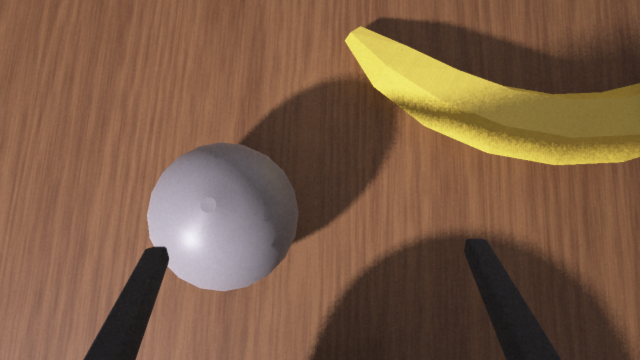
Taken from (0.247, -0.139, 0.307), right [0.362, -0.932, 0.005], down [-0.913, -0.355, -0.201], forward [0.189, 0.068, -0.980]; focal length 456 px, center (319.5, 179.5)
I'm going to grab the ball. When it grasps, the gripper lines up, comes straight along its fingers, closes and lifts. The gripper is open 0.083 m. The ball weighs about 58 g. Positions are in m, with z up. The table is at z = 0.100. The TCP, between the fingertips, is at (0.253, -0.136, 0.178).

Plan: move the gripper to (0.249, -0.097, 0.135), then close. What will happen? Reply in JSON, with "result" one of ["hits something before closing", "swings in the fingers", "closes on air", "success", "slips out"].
{"result": "success"}

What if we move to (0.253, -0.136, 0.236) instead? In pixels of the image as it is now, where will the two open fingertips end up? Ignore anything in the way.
(47, 237) and (582, 223)
